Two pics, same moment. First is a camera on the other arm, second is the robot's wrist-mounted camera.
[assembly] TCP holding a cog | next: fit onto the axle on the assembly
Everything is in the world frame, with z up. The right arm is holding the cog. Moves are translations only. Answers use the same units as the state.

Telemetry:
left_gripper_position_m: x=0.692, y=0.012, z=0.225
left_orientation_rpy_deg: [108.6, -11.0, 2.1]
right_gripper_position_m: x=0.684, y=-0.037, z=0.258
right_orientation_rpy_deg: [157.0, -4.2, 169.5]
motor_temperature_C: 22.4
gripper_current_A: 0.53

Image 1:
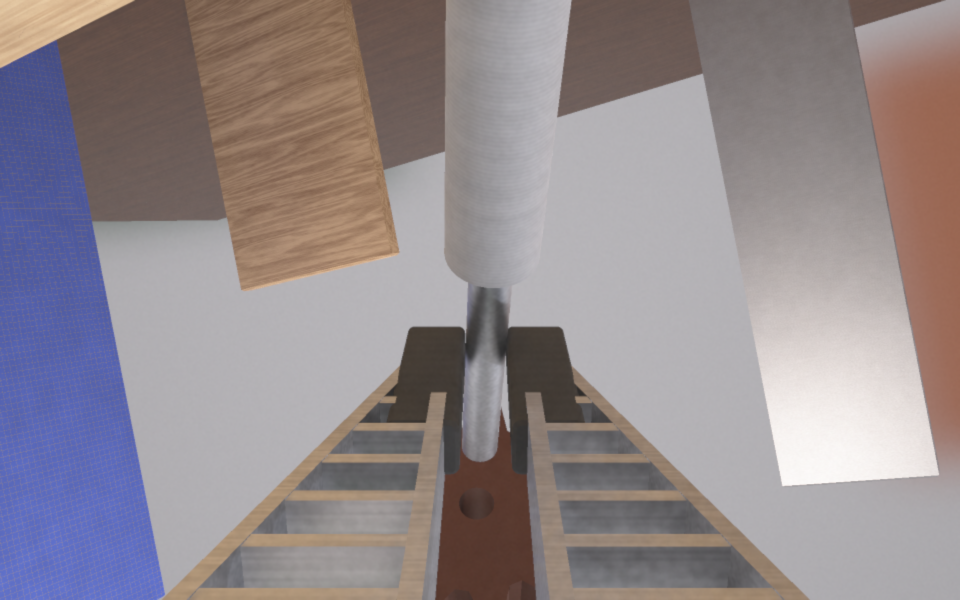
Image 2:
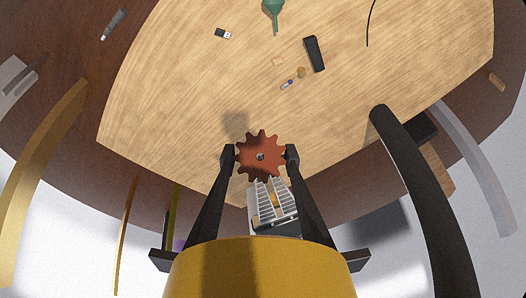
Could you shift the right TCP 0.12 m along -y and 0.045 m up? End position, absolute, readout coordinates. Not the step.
x=0.684, y=-0.157, z=0.303
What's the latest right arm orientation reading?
[157.0, -4.2, 169.5]
